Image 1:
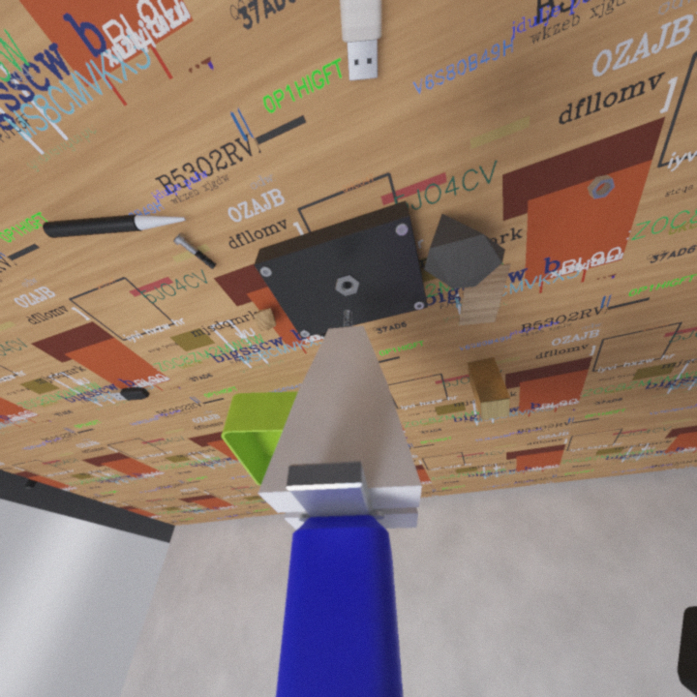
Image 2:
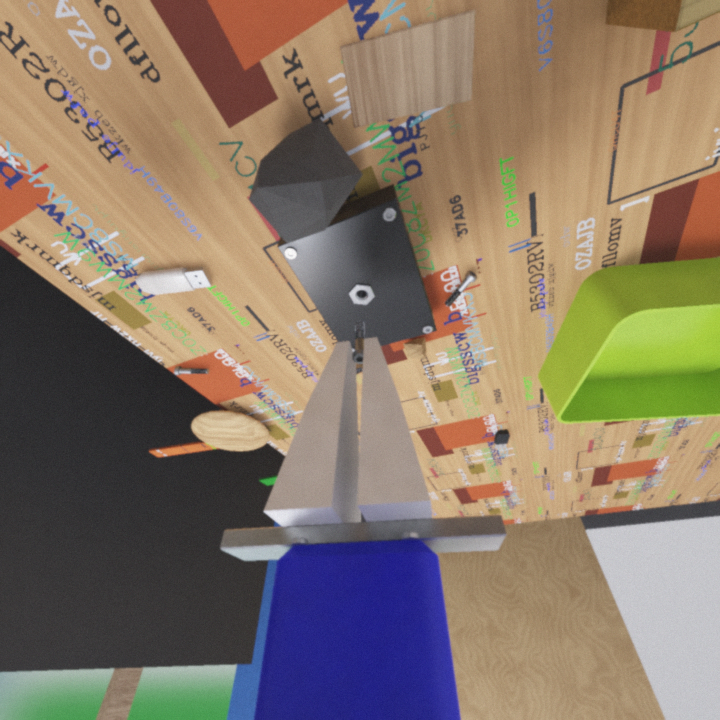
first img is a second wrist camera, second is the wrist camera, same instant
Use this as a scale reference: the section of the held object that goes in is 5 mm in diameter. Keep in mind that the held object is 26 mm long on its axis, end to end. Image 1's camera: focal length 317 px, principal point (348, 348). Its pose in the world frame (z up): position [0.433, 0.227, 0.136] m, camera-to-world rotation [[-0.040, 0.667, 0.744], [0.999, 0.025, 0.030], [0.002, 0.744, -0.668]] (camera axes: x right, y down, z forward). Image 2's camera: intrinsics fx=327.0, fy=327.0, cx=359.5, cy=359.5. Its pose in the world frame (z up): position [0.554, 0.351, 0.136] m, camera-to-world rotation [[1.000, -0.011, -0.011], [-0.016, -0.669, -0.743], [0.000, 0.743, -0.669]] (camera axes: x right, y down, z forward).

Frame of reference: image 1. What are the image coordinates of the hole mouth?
(347, 286)
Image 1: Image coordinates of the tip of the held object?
(347, 312)
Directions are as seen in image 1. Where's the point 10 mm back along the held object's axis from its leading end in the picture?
(347, 325)
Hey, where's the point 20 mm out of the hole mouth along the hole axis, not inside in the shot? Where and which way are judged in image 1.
(347, 307)
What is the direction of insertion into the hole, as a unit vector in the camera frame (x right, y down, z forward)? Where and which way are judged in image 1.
[0.00, -0.74, 0.67]
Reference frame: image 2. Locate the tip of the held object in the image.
(360, 323)
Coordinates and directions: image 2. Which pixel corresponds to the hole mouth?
(361, 295)
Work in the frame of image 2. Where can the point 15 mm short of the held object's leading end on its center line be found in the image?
(360, 342)
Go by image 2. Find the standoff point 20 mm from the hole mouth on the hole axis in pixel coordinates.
(361, 317)
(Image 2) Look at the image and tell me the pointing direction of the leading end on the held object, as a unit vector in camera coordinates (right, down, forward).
[0.00, -0.74, 0.67]
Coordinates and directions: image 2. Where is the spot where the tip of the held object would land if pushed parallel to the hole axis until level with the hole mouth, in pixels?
(360, 295)
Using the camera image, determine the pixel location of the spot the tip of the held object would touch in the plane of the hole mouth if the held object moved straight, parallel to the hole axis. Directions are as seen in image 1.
(347, 285)
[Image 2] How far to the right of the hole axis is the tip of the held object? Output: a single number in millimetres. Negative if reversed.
-1.1
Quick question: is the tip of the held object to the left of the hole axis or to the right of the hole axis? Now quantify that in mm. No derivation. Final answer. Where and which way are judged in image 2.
1.1 mm left
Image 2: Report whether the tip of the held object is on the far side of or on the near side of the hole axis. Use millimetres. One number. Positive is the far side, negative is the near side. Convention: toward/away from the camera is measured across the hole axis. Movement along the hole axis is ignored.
-0.2
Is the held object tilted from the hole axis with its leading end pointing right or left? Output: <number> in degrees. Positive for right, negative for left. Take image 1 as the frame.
0
